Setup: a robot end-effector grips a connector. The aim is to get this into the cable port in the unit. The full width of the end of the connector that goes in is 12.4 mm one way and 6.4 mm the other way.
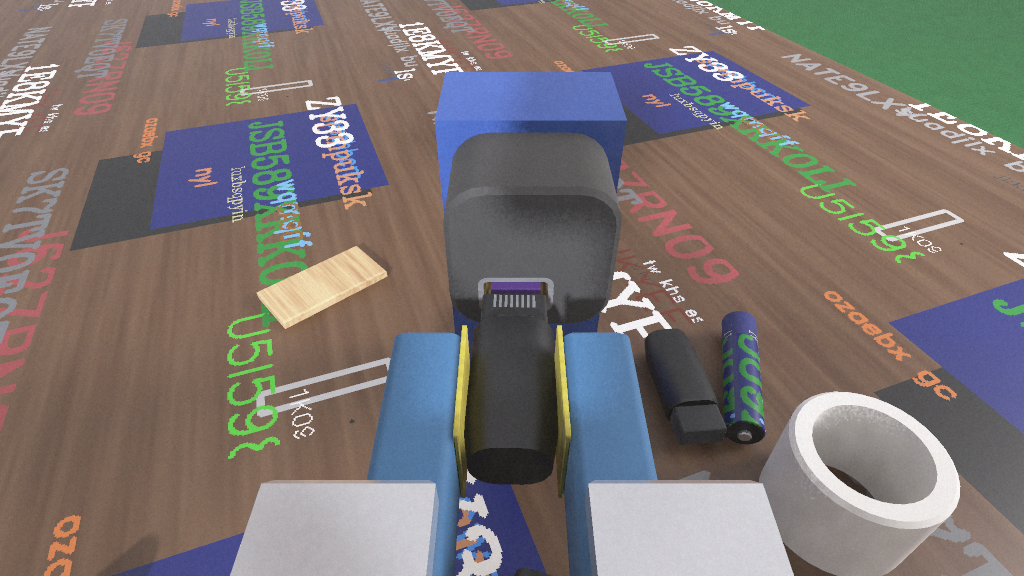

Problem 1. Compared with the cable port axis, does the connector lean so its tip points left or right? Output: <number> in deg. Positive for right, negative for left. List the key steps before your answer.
Tip at (514, 305)
30 mm back along its center line: (510, 433)
If it were straight, that would be at (515, 436)
The difference has a component of 4.3 px left
At about 6.34 px/mm, that's 4.3 / 6.34 = 0.7 mm
Its rear end leans asin(0.7 / 30) = 1° that way, so its tip points right
So: 1

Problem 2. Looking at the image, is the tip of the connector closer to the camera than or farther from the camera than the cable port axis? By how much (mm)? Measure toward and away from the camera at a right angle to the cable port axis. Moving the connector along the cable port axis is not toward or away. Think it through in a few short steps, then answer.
Tip at (514, 305), cable port at (515, 294)
Gap along the axis ≈ 2.3 mm
Pushed straight in, it lands at (514, 297)
Its miss has a component of 3.1 px farther from the camera
Scale that way ≈ 3.69 px/mm
Offset = 3.1 / 3.69 = 0.8 mm
So: 0.8 mm farther

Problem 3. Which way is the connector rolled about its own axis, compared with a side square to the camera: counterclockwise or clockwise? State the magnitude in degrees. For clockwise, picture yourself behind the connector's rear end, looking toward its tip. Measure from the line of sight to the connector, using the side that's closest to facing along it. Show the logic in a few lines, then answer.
Across its tip, its midline runs from (483, 305) to (546, 306)
Square to the camera, that would run from (483, 304) to (545, 306)
So it's rolled about 1° counterclockwise
So: 1° counterclockwise

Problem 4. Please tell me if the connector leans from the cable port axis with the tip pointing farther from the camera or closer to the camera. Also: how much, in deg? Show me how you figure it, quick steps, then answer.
If it were straight, the connector would be seen about 43° from end-on
It's seen about 42° from end-on
Its rear end leans 43 - 42 = 1° closer to the camera, so its tip points farther from the camera
So: 1° farther
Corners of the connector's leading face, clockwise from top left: (482, 292), (546, 293), (545, 318), (483, 317)
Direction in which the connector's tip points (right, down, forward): [0.02, -0.65, 0.76]
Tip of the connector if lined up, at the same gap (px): (515, 302)
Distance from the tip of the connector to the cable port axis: 0.9 mm
